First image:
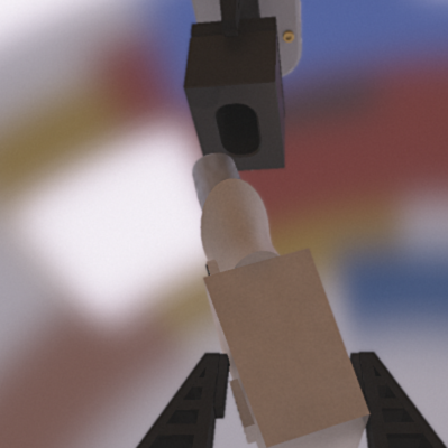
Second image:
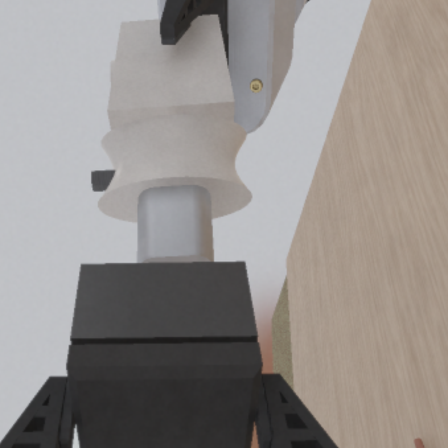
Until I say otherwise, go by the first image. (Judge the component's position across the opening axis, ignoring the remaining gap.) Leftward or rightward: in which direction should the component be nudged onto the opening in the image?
Rightward
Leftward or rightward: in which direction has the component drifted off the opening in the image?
Leftward
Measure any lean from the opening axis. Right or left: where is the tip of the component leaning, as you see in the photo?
left
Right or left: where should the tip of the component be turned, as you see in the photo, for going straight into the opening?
right
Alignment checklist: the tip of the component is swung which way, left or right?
left
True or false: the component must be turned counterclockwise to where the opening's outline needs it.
True
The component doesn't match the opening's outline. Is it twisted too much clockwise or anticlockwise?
clockwise
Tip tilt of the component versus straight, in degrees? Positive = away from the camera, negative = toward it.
+4°
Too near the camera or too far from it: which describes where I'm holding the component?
Too near the camera.
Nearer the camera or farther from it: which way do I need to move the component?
Farther from it.
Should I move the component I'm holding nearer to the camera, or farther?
I should move it farther.
